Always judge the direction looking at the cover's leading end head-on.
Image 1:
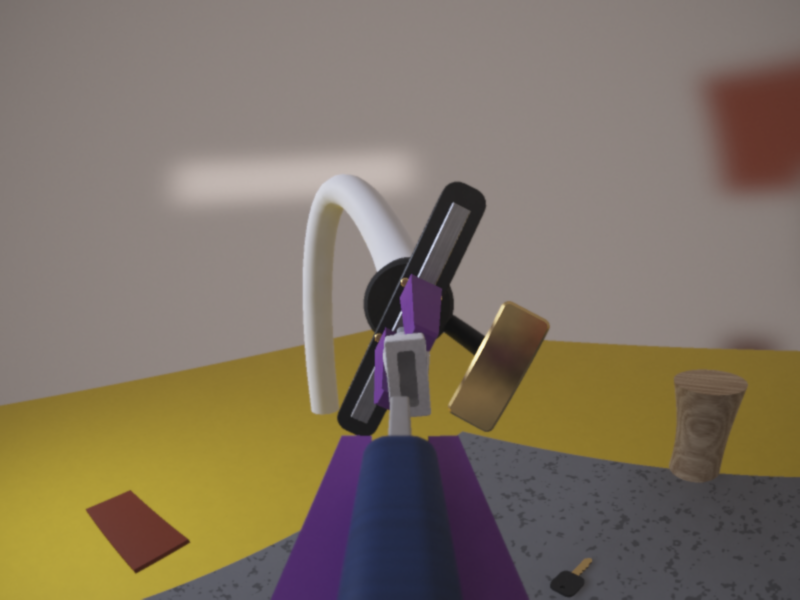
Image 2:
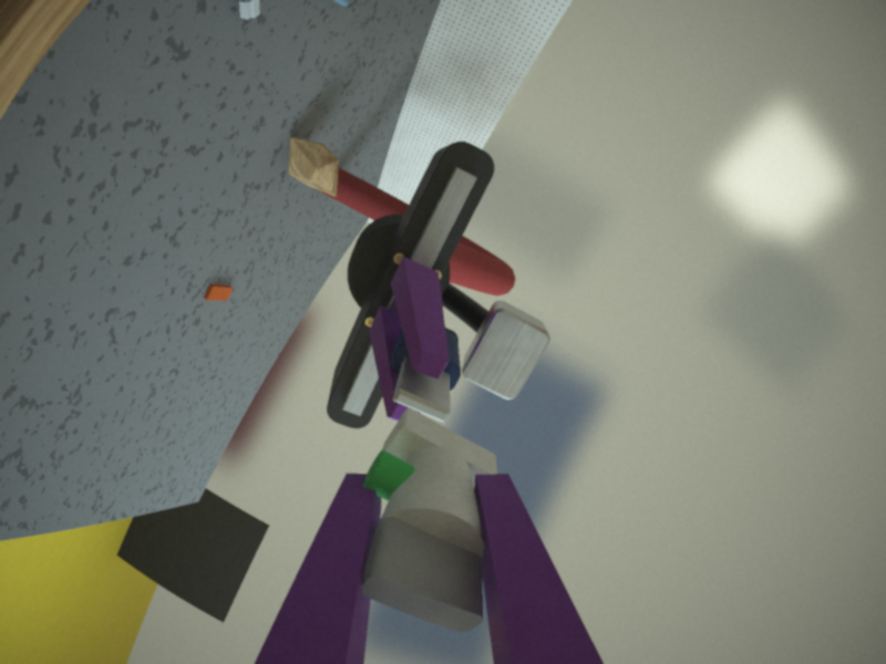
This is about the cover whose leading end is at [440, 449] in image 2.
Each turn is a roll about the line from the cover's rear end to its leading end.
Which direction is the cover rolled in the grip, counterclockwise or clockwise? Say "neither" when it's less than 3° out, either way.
Counterclockwise
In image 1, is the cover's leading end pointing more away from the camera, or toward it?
Toward
